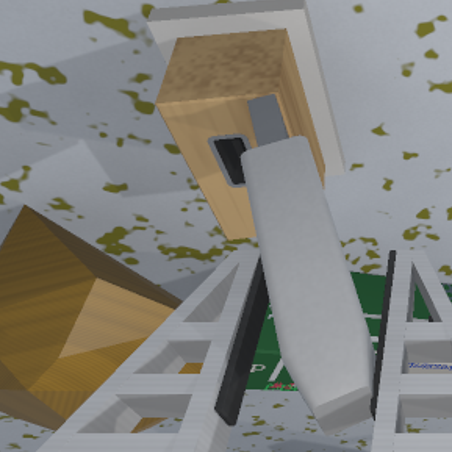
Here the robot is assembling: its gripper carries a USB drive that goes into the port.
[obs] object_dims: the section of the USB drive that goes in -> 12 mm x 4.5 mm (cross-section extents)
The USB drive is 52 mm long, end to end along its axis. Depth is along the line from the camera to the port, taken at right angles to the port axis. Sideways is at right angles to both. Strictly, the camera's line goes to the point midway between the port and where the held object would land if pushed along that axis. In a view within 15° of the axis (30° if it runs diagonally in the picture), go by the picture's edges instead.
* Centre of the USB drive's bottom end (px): (269, 121)
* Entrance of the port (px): (237, 161)
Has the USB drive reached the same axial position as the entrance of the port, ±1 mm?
Yes
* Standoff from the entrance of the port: 0.7 mm
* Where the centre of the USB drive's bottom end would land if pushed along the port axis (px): (270, 118)
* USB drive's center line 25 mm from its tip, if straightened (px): (252, 245)
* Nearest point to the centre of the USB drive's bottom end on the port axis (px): (236, 164)
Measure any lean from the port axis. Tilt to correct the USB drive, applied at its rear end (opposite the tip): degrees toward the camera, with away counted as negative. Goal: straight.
-6°
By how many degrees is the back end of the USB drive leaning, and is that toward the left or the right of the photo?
14°, toward the right.
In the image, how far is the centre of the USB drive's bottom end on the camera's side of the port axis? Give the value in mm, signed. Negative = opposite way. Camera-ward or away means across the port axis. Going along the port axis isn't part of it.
12.1
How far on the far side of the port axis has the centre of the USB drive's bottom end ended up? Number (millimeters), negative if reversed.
-12.1
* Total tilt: 15 deg
